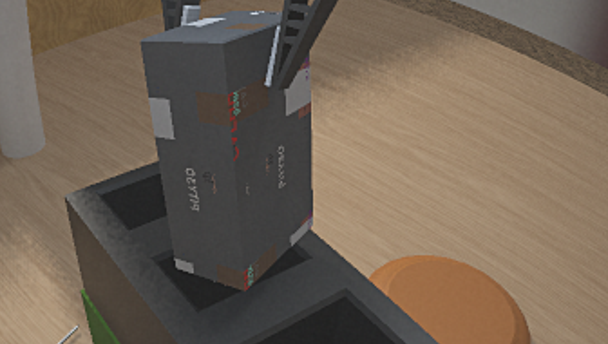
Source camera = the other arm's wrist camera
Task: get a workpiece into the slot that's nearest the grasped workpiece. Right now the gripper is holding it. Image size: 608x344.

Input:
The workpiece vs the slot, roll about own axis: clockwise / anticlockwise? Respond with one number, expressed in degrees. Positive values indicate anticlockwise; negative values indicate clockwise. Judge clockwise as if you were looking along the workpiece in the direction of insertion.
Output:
+22

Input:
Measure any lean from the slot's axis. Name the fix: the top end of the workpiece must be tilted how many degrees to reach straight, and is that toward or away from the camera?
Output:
9 degrees toward the camera

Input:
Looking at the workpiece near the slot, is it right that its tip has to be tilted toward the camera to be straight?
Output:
No

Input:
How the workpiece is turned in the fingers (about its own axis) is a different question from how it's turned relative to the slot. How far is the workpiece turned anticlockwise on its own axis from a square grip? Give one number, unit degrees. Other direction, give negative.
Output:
0

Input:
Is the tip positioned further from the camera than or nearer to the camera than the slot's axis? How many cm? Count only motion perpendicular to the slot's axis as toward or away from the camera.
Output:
Nearer, 0.2 cm

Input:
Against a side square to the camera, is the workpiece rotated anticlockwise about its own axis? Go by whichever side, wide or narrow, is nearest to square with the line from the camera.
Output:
No

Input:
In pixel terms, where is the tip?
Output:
(247, 246)

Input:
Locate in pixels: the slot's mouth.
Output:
(232, 257)

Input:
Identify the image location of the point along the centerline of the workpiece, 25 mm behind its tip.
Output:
(243, 190)

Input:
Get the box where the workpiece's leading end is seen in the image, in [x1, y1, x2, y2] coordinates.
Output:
[179, 211, 310, 291]

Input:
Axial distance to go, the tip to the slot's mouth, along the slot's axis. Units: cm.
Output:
0.7 cm

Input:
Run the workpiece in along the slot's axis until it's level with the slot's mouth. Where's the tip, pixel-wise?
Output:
(246, 260)

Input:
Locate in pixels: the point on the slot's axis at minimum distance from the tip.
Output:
(232, 243)
